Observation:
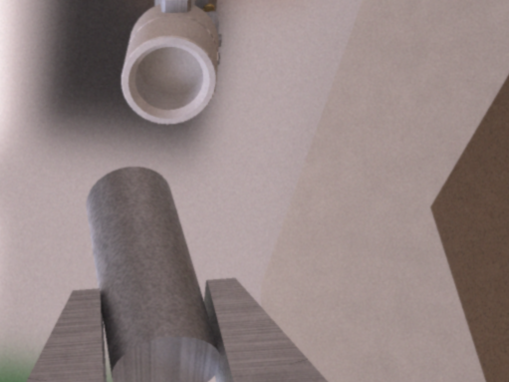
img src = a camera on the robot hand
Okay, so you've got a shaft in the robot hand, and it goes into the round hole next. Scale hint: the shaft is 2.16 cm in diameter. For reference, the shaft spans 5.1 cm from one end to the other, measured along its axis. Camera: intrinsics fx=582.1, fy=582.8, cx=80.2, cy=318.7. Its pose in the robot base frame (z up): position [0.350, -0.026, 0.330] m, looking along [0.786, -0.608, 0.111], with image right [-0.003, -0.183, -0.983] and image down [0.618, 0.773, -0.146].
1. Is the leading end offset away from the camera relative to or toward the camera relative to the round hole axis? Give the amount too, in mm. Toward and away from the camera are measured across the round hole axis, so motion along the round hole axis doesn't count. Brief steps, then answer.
Leading end at (128, 202), round hole at (168, 83)
Gap along the axis ≈ 62.5 mm
Pushed straight in, it lands at (151, 69)
Its miss has a component of 11.2 px toward the camera
Scale that way ≈ 2.96 px/mm
Offset = 11.2 / 2.96 = 3.8 mm
Answer: Toward, 3.8 mm
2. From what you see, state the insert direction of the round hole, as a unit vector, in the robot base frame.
[-0.02, -1.00, 0.02]
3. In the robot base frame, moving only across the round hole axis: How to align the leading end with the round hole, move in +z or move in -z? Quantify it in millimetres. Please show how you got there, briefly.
Move right ≈ 5.9 mm, along [0.03, -0.02, -1.00]
Move away from the camera ≈ 3.8 mm, along [1.00, -0.02, 0.04]
z: 5.9 × -1.0 + 3.8 × 0.04 = -5.7 mm
Answer: -z, 5.7 mm
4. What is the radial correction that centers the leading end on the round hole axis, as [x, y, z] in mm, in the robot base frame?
[4.0, -0.2, -5.8]
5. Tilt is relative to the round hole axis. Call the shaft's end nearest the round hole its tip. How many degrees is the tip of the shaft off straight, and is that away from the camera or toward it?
3°, away from the camera
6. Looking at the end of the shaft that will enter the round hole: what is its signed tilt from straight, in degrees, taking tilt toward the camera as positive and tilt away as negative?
-3°
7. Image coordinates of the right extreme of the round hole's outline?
(202, 87)
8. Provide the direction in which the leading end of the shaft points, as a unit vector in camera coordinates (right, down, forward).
[-0.09, -0.77, 0.63]
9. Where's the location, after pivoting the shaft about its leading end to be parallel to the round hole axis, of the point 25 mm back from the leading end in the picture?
(116, 276)
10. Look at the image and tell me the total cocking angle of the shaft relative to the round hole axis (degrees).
15°
